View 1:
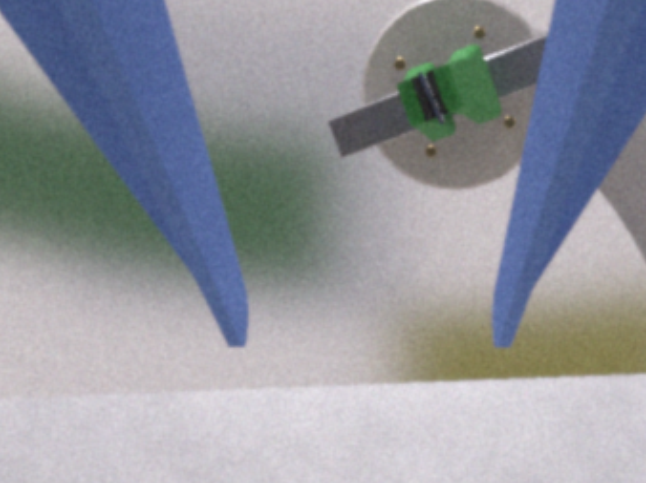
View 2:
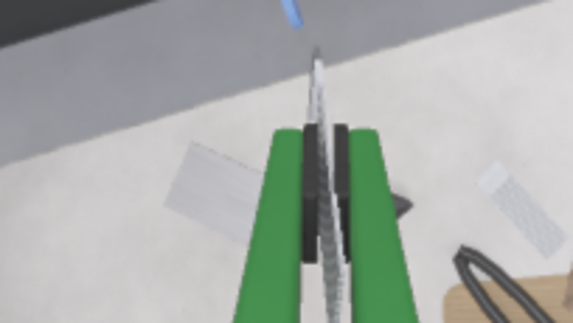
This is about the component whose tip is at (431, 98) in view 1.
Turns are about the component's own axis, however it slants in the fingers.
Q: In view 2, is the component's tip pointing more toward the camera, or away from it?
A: Away
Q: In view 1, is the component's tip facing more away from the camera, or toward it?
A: Toward
